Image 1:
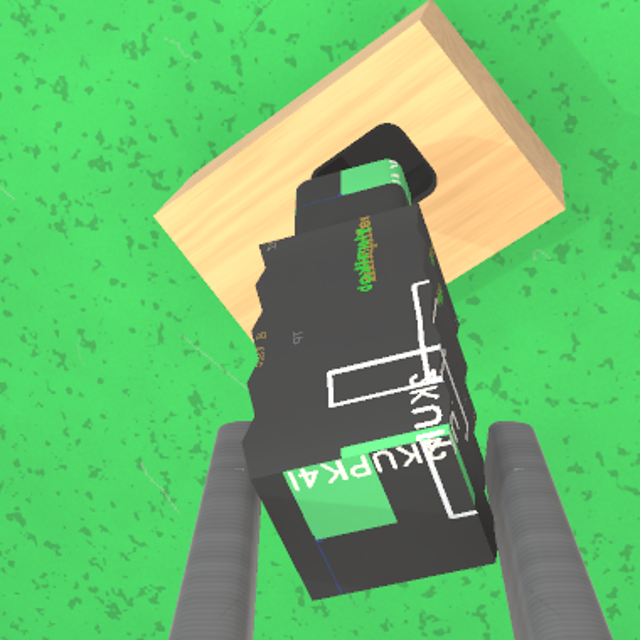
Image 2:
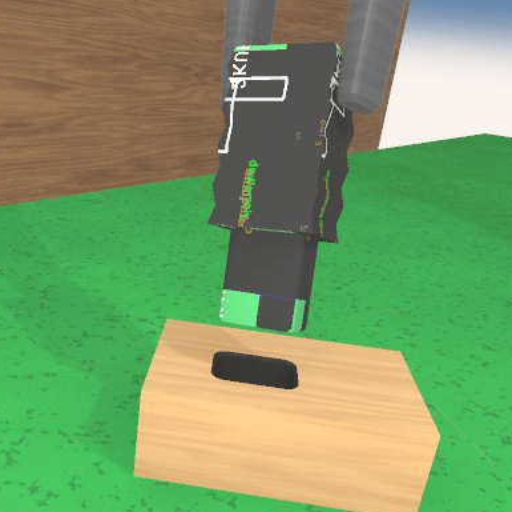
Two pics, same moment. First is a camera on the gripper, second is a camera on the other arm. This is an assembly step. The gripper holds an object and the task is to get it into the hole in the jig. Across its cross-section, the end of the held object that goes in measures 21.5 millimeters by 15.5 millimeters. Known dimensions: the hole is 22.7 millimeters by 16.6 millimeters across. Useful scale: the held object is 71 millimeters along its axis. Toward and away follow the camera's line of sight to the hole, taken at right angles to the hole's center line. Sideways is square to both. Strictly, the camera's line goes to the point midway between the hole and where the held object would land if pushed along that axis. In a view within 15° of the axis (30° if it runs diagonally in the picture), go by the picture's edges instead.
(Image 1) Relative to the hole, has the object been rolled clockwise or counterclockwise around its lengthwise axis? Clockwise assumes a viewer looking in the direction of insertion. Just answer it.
clockwise
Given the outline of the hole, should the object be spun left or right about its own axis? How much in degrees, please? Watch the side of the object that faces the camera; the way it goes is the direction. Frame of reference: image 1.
left, 22°
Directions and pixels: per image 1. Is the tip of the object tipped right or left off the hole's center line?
left
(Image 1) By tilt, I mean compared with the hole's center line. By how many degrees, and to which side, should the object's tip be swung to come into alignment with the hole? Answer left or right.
16 degrees, right
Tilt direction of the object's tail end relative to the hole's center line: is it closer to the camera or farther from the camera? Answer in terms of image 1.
farther
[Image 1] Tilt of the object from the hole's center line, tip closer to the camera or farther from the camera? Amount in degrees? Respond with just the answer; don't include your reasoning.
closer, 9°
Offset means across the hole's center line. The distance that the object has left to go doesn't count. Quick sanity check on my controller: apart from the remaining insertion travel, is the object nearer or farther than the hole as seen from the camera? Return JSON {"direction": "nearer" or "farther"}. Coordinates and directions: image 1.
{"direction": "nearer"}
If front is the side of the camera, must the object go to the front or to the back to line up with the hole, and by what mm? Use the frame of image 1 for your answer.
To the back, 1.0 mm.
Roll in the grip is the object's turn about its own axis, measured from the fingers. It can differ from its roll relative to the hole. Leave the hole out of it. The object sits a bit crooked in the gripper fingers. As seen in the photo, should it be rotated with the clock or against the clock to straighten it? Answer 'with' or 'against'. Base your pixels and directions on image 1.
with
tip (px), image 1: (355,199)
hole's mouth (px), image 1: (372,181)
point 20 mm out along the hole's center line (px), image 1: (357,217)
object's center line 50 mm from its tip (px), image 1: (368,395)
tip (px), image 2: (262,325)
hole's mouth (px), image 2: (254,369)
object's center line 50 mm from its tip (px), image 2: (287,142)
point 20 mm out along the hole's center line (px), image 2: (265,304)
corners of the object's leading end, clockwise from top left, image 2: (218,320), (237,319), (305,330), (290,332)
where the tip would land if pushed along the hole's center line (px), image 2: (254,372)
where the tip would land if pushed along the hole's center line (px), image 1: (367,174)
